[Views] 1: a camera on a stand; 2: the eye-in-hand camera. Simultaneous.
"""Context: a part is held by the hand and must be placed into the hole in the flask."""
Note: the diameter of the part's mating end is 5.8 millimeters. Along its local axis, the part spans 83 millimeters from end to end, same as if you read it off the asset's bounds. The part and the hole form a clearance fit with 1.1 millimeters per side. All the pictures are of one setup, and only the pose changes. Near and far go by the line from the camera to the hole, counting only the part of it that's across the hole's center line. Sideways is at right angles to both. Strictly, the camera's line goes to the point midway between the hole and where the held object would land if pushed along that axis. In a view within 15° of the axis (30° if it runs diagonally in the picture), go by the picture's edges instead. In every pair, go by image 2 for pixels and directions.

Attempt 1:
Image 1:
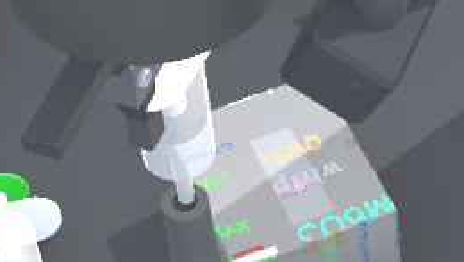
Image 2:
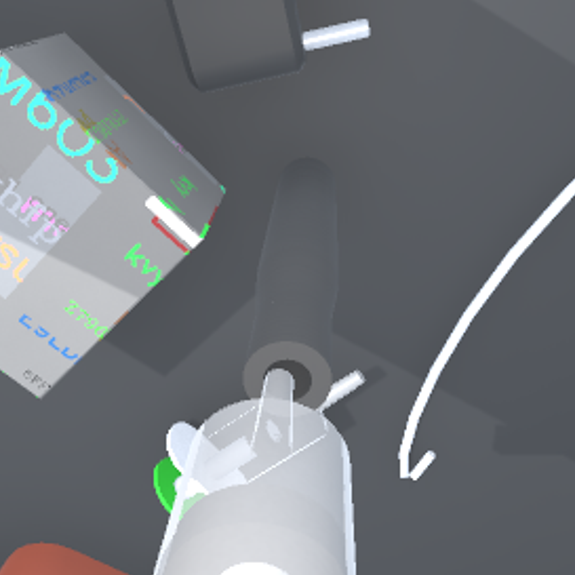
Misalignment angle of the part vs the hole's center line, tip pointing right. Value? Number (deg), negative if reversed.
0

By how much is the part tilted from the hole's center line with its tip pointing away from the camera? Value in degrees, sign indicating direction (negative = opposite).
1

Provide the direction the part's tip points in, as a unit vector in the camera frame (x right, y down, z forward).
[0.00, -0.48, 0.88]

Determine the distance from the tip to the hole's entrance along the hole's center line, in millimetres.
0.2 mm

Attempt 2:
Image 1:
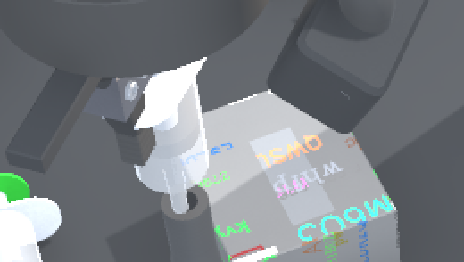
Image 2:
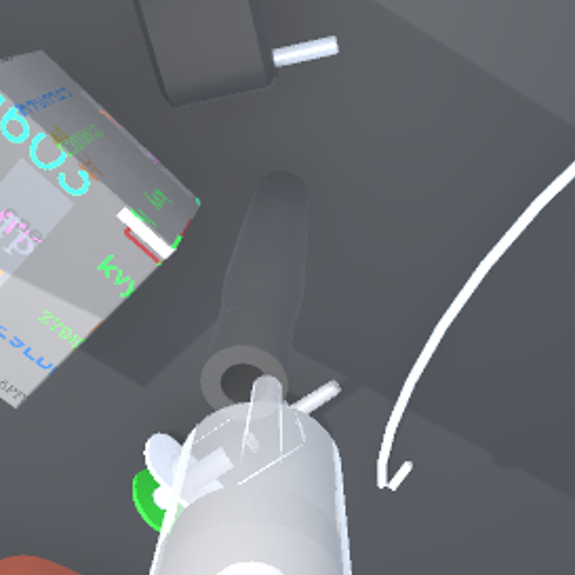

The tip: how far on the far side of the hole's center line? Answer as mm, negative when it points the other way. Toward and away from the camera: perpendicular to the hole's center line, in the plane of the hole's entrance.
-1.4

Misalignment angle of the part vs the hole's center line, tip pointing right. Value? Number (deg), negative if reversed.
-2

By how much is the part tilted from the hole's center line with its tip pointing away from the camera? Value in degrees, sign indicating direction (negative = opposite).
2

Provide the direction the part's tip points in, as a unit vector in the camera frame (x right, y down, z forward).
[-0.04, -0.45, 0.89]

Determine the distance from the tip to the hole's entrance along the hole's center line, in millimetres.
2.1 mm

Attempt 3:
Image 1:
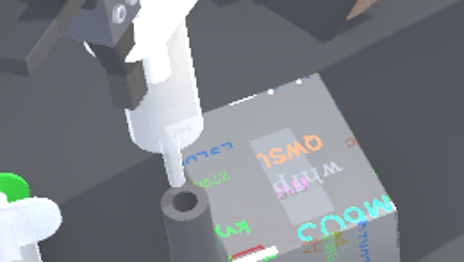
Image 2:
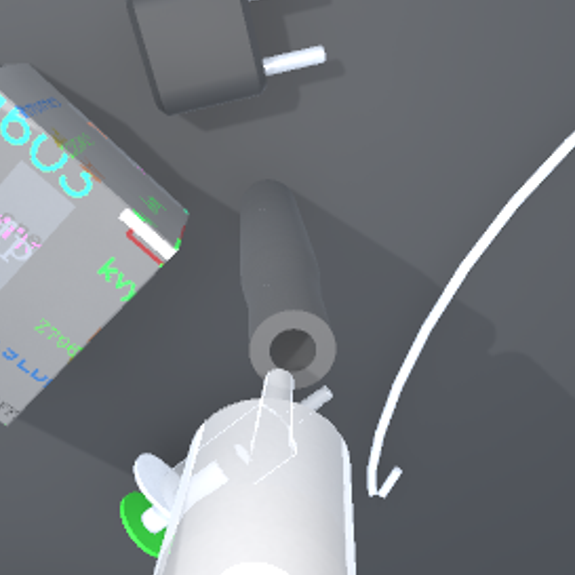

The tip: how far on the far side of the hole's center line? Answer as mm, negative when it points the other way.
2.7

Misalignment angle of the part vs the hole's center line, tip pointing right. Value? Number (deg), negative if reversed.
7

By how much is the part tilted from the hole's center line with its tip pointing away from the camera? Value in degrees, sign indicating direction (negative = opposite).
-3

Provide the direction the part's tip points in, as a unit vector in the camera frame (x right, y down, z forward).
[0.00, -0.48, 0.88]

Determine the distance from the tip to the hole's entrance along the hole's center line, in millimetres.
5.1 mm

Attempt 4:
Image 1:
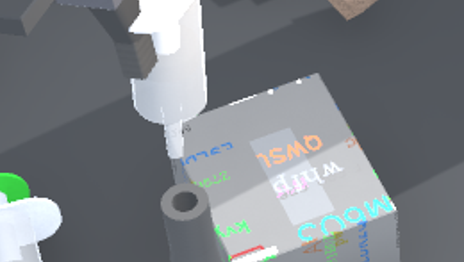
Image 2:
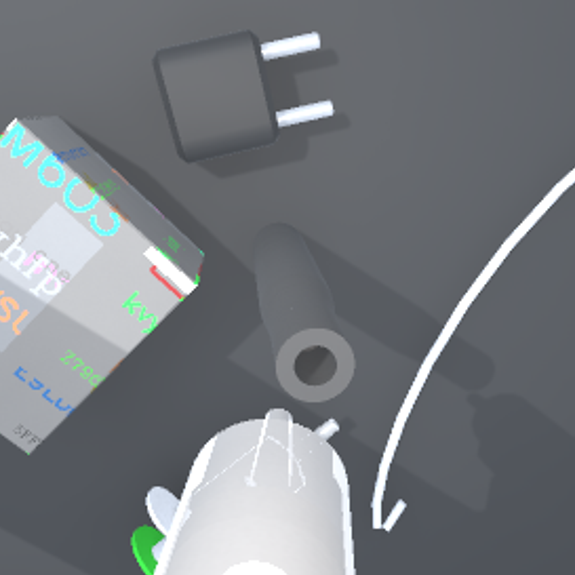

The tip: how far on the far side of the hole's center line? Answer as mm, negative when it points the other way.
3.2

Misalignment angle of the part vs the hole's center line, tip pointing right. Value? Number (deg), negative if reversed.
7

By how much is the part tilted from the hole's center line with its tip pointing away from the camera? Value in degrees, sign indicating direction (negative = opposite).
2

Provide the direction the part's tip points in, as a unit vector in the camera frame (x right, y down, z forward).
[-0.01, -0.33, 0.94]

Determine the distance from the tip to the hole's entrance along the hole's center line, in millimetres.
12.4 mm

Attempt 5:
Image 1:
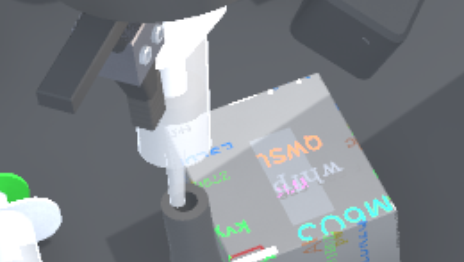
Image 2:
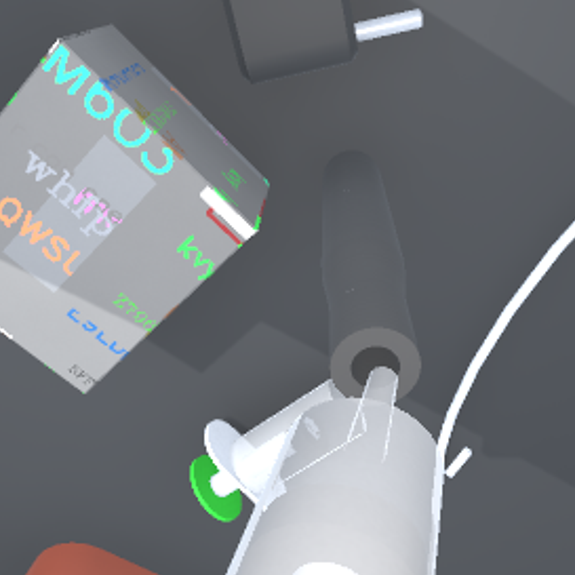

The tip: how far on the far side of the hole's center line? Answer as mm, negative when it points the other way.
1.9

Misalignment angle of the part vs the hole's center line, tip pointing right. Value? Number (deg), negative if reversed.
12

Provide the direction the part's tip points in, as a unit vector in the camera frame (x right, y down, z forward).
[0.20, -0.49, 0.85]

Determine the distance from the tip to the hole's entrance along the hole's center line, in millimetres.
0.6 mm

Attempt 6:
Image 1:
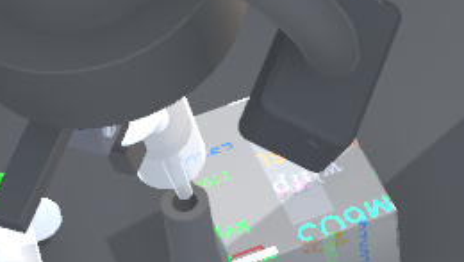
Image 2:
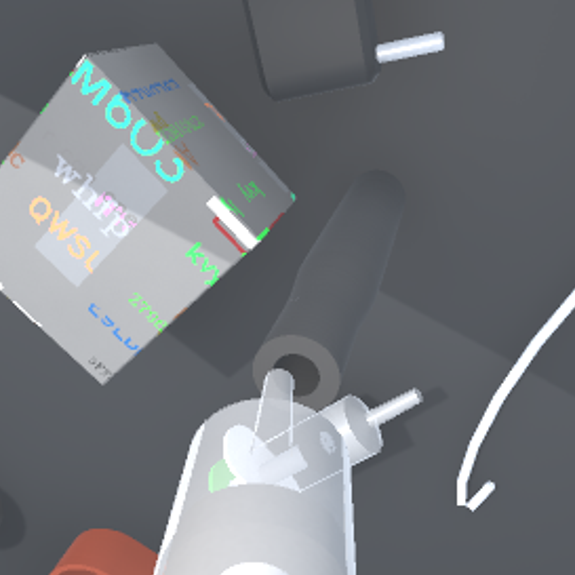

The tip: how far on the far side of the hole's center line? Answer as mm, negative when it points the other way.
1.9

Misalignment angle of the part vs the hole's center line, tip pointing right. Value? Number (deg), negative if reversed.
-10

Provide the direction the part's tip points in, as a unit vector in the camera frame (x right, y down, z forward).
[0.00, -0.48, 0.88]

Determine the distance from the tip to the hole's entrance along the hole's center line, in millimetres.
0.6 mm
